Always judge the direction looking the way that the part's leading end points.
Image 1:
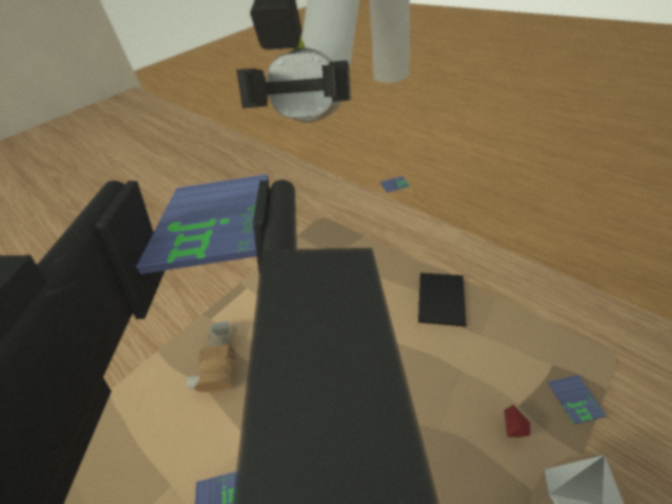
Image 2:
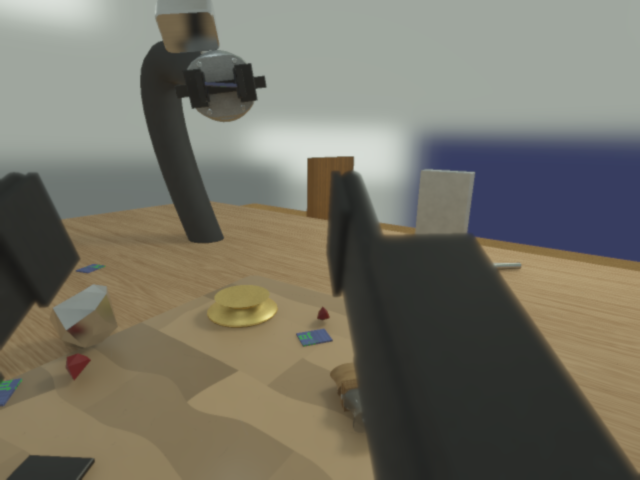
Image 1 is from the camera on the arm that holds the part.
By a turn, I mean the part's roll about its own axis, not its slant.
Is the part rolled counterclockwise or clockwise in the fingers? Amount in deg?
Counterclockwise, 9°
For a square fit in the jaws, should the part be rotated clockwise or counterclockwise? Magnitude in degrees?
Clockwise, 9°
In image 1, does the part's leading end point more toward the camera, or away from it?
Away
